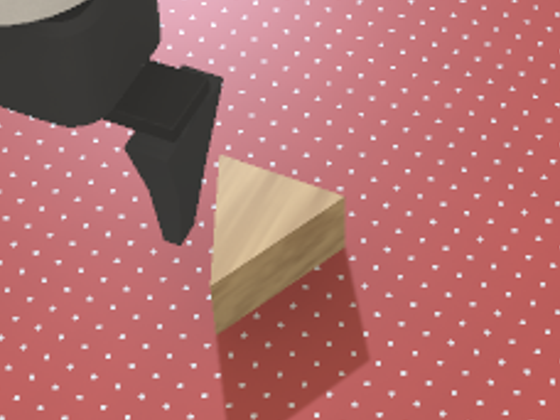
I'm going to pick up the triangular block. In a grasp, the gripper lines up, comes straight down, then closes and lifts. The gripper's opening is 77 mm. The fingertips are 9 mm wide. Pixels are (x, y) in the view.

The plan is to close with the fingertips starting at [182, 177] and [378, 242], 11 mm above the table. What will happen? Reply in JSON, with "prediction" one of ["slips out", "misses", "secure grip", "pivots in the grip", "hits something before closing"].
{"prediction": "secure grip"}
